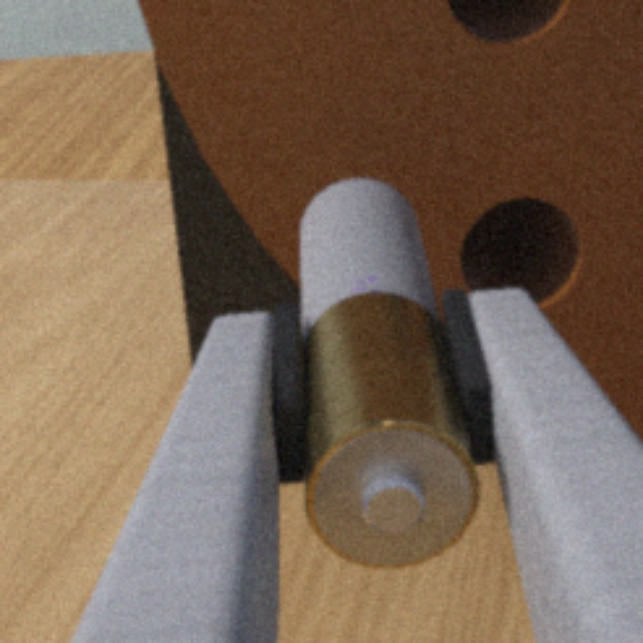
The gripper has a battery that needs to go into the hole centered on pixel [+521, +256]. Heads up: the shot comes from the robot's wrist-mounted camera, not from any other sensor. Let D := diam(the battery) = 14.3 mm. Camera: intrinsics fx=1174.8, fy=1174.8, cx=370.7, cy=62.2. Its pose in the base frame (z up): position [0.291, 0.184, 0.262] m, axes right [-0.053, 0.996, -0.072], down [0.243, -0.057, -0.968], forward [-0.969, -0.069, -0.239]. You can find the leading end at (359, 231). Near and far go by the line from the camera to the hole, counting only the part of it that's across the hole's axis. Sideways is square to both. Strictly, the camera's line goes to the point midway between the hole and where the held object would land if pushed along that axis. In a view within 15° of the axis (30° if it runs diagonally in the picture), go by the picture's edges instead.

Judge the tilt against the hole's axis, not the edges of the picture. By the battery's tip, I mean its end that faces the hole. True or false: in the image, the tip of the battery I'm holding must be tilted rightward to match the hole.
False
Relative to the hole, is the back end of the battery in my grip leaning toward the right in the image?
No
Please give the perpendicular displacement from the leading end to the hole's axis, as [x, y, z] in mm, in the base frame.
[-3.6, 22.4, -11.5]
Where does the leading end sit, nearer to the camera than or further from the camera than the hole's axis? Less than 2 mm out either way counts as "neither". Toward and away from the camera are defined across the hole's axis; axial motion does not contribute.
Nearer
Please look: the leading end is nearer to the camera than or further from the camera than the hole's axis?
Nearer
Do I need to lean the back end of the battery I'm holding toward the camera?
Yes.
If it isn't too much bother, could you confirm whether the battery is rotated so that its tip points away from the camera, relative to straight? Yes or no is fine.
No
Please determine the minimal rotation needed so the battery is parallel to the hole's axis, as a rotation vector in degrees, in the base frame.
[1, -4, 3]
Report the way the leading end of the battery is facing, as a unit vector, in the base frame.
[-0.99, -0.11, 0.06]
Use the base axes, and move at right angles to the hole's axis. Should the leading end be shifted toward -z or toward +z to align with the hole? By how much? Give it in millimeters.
-z, 11.5 mm
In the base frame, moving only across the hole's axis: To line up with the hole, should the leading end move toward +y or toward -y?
+y
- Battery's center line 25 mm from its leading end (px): (372, 338)
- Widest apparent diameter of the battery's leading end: 117 px
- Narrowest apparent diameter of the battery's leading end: 106 px
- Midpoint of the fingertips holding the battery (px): (372, 332)
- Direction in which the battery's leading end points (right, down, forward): [-0.06, -0.30, 0.95]
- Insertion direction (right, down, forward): [-0.10, -0.23, 0.97]
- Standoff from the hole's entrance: 13.4 mm
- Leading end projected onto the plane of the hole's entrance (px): (349, 194)
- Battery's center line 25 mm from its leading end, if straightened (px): (382, 323)
